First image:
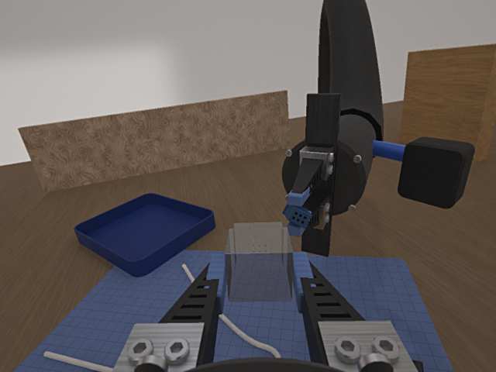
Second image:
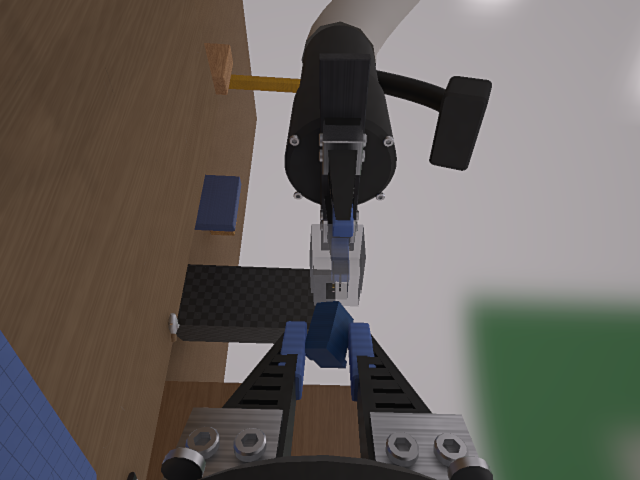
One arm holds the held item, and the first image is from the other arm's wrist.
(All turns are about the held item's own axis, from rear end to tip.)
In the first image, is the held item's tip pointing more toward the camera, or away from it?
toward
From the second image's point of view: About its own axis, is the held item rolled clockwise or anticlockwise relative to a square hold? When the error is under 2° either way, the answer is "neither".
anticlockwise
